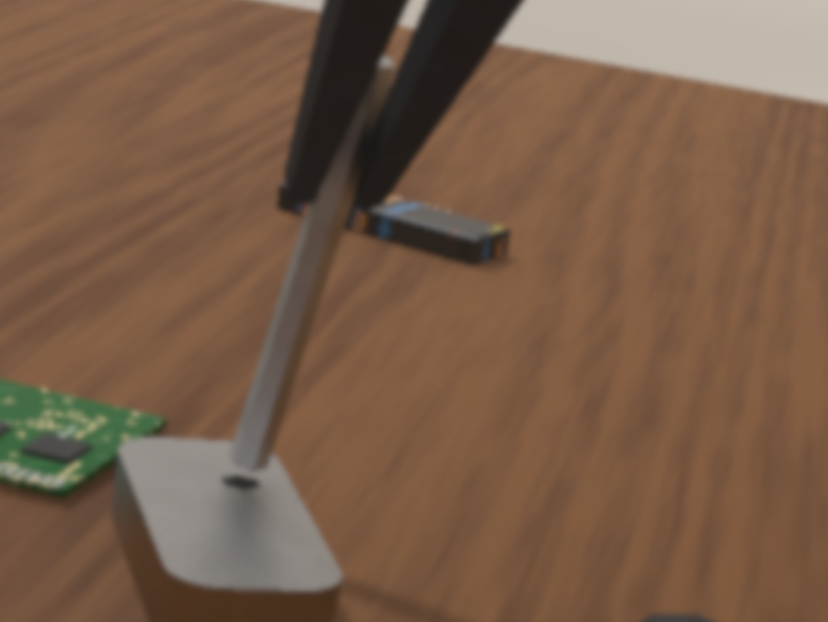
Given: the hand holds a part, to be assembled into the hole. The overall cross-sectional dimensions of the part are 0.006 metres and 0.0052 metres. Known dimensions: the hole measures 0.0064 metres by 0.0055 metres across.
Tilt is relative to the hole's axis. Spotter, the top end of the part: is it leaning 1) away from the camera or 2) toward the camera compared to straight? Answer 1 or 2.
2
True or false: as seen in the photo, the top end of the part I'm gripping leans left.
False
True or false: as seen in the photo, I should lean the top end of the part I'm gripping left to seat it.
True
